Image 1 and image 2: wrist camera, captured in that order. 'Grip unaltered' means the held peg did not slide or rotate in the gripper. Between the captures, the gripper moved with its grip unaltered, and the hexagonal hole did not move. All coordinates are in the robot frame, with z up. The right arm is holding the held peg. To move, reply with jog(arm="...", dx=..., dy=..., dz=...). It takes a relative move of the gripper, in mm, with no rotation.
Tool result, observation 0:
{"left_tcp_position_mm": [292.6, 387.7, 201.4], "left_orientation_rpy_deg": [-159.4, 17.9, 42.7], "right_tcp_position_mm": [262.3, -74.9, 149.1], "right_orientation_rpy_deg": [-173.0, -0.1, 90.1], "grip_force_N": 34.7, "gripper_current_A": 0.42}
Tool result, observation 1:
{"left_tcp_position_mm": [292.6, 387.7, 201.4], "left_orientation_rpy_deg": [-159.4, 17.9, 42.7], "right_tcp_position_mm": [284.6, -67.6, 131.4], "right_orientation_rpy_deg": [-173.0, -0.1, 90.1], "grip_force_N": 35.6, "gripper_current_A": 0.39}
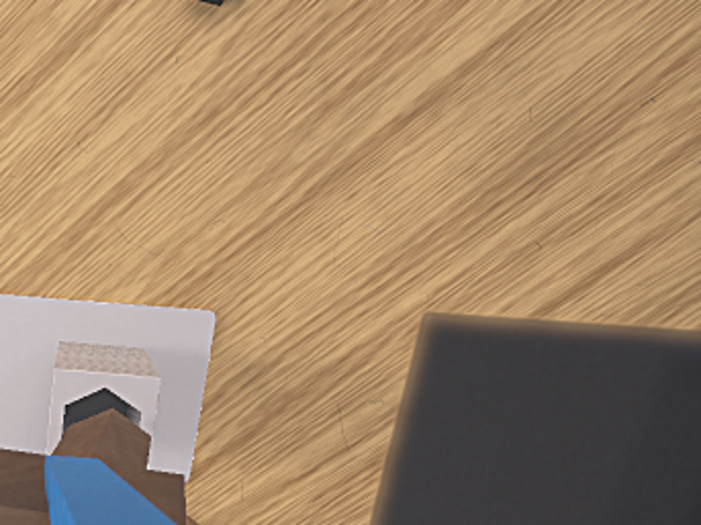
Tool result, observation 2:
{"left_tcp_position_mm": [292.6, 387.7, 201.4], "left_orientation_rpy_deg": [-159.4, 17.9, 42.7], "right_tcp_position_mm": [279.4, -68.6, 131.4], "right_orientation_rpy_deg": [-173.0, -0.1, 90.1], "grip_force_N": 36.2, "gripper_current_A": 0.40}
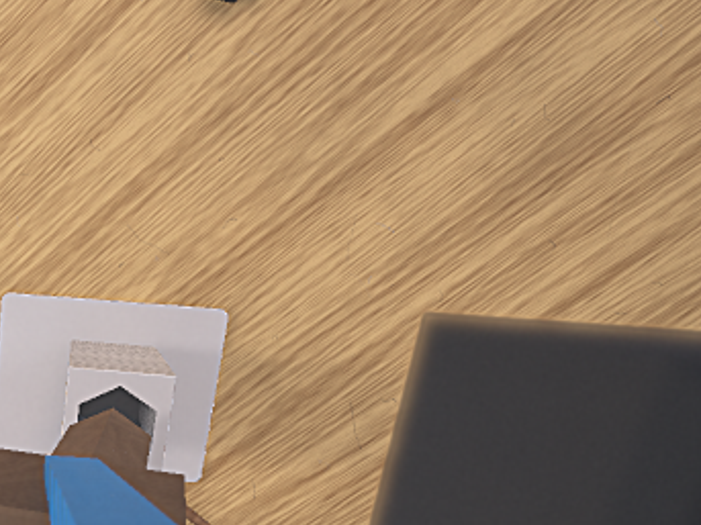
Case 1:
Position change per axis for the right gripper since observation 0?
[17.1, 6.3, -17.7]

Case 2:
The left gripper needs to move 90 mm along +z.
jog(arm="left", dx=0.0, dy=0.0, dz=90.0)
